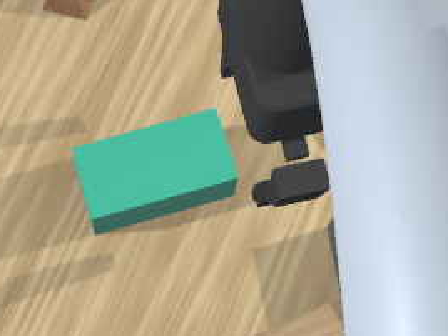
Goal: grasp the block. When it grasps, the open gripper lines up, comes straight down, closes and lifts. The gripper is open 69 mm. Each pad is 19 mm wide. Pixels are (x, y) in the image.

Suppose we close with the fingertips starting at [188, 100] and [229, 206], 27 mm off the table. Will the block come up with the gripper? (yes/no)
yes
